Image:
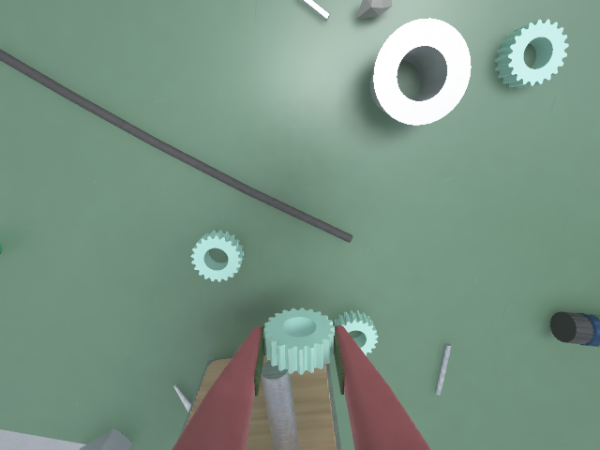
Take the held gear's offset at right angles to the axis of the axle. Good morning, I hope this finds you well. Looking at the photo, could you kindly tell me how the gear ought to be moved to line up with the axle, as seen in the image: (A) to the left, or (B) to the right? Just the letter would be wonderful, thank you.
A
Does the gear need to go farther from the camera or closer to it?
Farther from the camera, by 3.4 mm.
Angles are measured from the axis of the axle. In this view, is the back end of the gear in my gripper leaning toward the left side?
No
